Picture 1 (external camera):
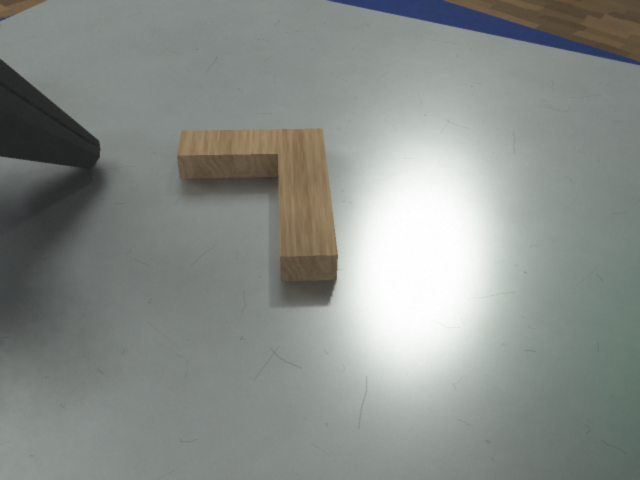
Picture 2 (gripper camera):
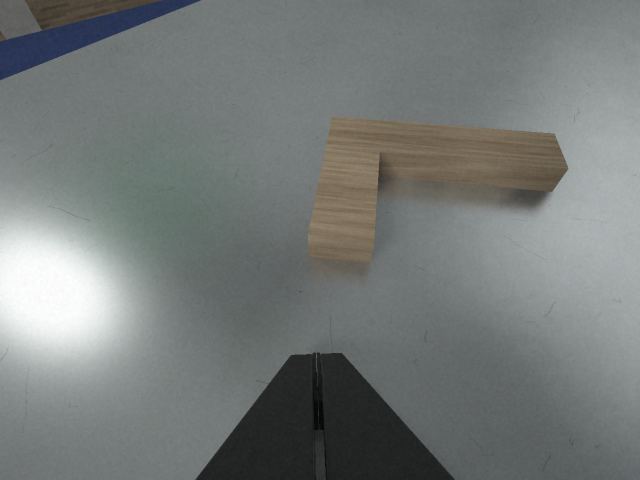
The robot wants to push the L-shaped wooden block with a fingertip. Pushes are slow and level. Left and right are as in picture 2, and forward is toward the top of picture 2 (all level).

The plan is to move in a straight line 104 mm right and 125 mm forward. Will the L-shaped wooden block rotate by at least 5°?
Yes
